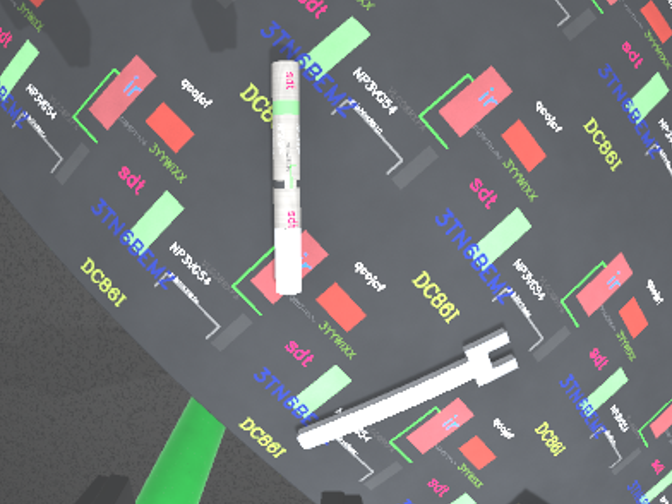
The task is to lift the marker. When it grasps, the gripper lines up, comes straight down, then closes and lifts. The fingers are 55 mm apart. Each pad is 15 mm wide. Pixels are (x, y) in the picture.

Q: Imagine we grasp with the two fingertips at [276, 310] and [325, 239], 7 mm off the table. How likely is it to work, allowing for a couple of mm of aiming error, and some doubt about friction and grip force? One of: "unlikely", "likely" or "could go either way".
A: could go either way
